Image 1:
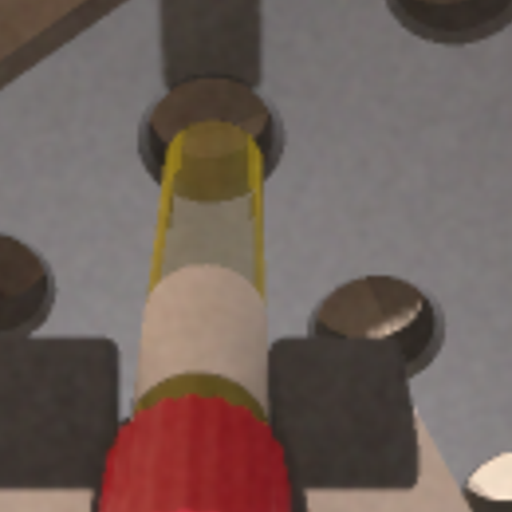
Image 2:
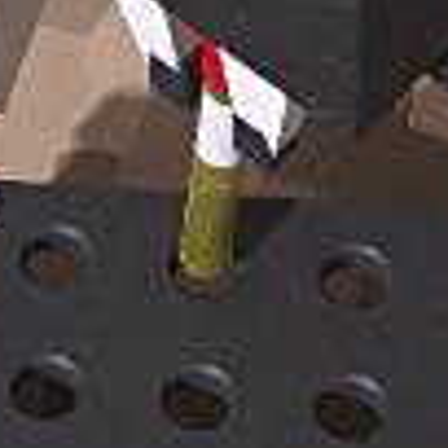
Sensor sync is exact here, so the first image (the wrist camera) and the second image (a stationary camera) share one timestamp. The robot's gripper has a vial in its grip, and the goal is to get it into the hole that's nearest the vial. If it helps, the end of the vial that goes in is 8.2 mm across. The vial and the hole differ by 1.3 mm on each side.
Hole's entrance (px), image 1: [211, 139]
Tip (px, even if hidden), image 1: [213, 161]
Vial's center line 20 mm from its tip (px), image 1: [208, 263]
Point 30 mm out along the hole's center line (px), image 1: [224, 353]
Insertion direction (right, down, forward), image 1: [0.00, -0.44, 0.90]
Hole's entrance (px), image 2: [205, 266]
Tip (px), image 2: [204, 261]
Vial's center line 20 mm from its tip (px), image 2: [216, 184]
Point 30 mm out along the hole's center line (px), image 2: [213, 171]
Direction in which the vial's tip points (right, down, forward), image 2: [-0.05, 0.67, 0.74]
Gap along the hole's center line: 2.6 mm
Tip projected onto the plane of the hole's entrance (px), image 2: [203, 270]
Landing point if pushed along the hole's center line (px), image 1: [212, 146]
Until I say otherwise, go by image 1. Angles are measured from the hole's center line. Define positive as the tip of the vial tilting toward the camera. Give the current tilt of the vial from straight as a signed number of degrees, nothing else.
-9
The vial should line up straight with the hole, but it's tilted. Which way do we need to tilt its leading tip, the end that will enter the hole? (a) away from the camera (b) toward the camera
b
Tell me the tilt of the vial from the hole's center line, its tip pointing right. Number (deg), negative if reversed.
3
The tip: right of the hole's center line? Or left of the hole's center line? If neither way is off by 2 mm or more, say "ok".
ok
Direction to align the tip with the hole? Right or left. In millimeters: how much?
0.1 mm left
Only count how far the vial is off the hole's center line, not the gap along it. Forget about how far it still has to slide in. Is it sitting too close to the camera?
No
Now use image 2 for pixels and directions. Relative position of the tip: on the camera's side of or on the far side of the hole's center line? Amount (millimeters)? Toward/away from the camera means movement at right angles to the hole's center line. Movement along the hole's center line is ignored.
0.6 mm to the camera's side
